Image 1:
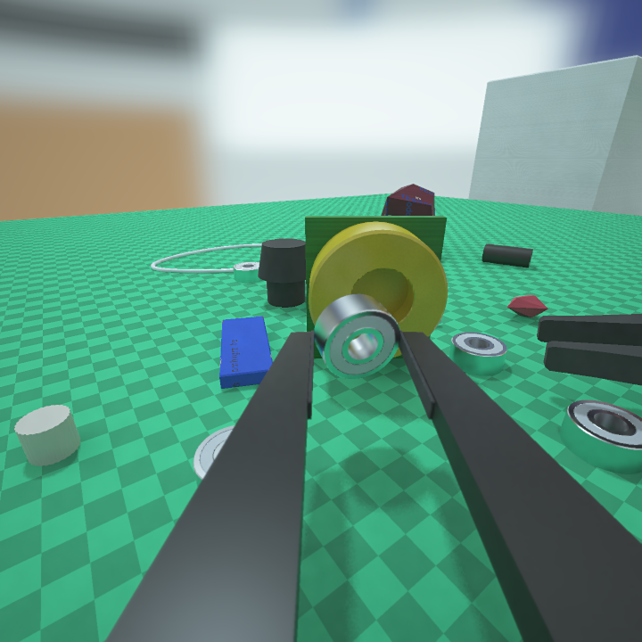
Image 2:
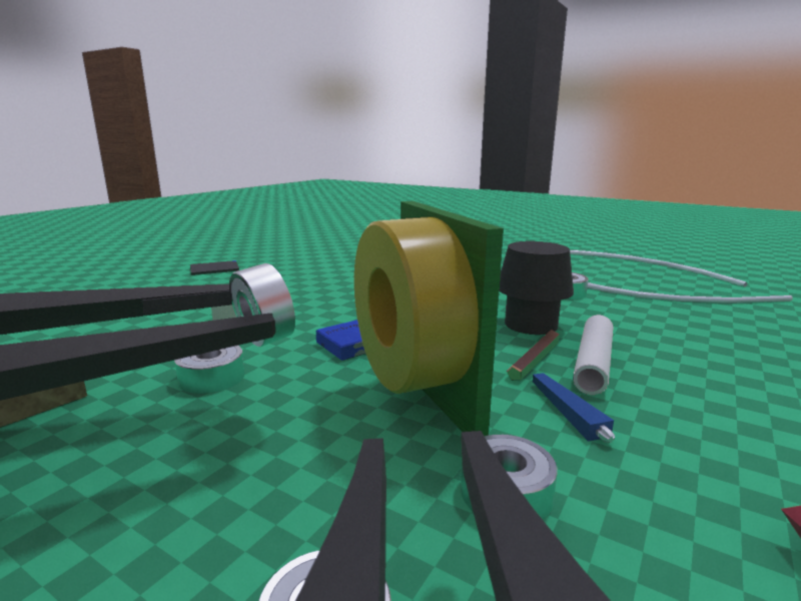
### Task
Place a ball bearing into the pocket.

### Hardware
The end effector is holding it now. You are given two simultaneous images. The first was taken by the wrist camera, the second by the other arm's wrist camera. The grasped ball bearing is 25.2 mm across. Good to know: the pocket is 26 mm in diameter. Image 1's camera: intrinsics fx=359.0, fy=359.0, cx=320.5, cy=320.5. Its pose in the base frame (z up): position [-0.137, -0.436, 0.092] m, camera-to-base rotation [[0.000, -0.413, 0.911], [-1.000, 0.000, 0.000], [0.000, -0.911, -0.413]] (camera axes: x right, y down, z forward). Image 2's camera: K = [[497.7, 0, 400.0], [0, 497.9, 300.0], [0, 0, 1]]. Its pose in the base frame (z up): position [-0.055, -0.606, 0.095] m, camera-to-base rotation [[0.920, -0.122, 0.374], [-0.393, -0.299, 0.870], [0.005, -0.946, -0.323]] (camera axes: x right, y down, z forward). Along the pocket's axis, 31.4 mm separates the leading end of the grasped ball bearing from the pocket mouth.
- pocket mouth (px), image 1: (382, 299)
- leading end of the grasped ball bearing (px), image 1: (351, 328)
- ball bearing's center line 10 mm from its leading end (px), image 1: (362, 345)
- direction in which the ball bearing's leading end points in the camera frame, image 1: [-0.28, -0.50, 0.82]
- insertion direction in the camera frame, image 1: [0.00, -0.41, 0.91]
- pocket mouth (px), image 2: (381, 307)
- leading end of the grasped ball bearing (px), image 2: (276, 300)
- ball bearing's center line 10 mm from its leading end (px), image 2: (247, 309)
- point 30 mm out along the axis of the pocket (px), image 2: (290, 320)
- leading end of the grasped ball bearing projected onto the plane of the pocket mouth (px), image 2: (366, 289)
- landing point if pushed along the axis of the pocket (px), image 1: (345, 295)
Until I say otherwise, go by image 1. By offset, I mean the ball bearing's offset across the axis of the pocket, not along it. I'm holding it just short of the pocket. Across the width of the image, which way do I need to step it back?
To the right.
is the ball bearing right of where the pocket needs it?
no
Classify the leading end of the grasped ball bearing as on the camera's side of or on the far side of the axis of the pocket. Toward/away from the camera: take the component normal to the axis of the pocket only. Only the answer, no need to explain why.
camera's side
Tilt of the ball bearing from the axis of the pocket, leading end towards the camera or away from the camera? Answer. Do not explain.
towards
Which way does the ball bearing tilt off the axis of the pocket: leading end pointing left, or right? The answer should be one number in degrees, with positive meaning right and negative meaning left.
-13
